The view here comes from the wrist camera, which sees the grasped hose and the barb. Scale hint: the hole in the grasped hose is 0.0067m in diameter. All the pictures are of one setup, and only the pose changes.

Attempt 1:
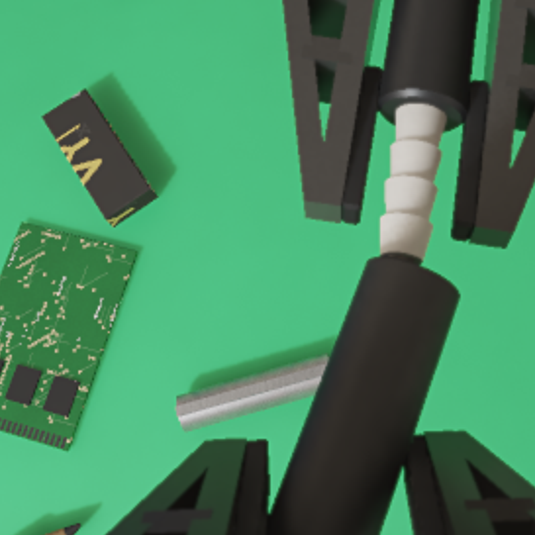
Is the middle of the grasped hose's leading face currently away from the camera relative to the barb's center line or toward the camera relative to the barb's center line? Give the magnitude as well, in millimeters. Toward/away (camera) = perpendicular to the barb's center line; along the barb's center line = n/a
toward, 0.3 mm
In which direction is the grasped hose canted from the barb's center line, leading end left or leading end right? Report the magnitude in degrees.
right, 12 deg
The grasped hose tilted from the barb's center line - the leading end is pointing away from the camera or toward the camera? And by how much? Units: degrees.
0 deg
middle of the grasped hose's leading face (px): [413, 277]

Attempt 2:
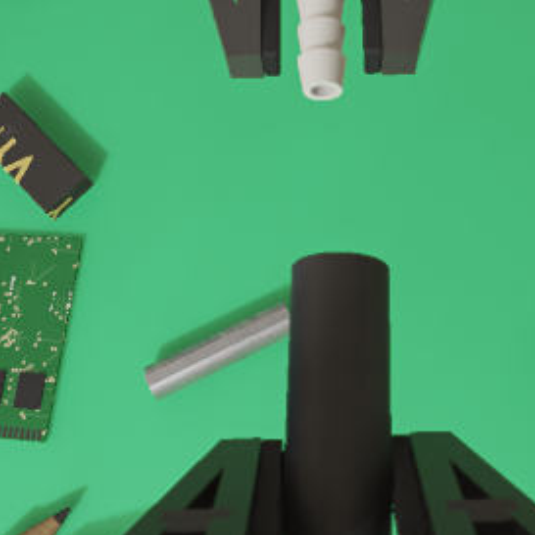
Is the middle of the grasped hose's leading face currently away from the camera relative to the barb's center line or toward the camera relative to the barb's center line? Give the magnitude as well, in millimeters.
toward, 0.5 mm
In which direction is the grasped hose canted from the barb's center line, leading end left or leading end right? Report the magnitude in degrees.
right, 2 deg
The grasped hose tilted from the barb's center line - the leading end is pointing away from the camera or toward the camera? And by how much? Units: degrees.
0 deg
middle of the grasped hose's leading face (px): [340, 266]

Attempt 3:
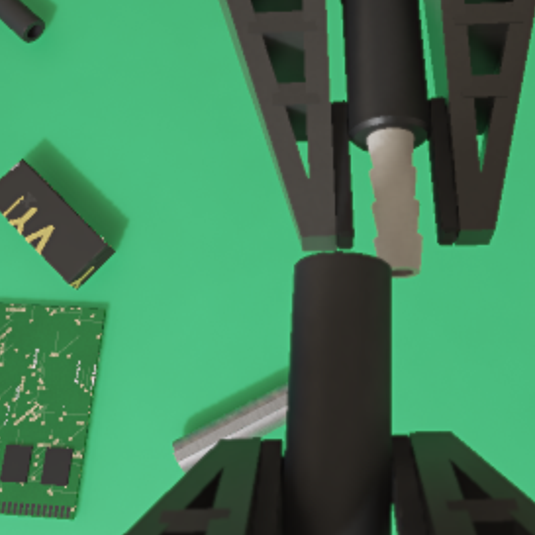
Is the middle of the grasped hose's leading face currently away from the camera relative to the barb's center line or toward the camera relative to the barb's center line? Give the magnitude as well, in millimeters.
toward, 9.8 mm
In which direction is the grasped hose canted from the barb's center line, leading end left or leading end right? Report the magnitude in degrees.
right, 4 deg
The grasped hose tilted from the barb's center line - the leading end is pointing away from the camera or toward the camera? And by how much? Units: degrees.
away, 1 deg
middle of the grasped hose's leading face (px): [342, 266]
